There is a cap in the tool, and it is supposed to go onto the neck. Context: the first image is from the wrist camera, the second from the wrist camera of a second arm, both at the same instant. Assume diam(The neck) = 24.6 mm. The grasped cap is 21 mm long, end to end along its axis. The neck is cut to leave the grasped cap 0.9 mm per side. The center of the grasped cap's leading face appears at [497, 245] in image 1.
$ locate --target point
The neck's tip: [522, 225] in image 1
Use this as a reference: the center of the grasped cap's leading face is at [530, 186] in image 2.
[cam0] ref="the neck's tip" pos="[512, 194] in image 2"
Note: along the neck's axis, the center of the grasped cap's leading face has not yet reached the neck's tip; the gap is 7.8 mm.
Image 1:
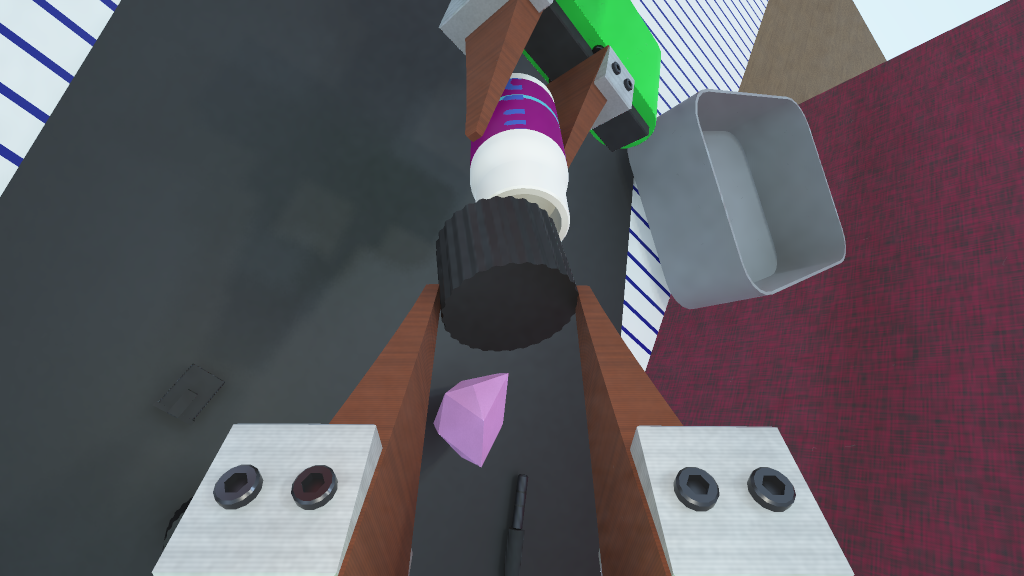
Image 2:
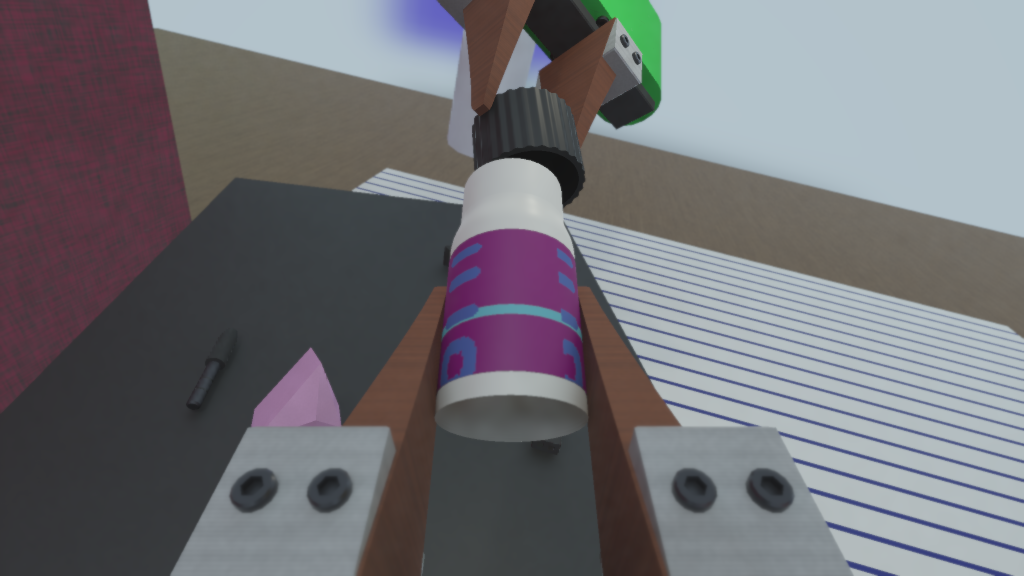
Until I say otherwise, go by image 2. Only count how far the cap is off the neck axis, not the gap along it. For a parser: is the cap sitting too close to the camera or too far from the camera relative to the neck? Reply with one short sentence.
It is too far from the camera.

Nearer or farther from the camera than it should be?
farther

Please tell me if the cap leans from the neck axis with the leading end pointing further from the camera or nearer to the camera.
further

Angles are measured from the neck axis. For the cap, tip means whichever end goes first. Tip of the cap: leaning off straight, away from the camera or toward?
Away

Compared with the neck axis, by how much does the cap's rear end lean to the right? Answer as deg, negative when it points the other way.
-5

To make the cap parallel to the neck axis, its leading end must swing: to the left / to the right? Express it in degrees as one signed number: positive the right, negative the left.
-5
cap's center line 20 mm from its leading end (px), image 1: [510, 308]
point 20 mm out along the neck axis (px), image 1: [526, 283]
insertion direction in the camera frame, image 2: [0.00, 0.84, -0.55]
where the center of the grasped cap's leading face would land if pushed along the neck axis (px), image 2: [531, 207]
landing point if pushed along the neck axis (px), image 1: [497, 224]

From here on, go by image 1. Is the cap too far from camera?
No
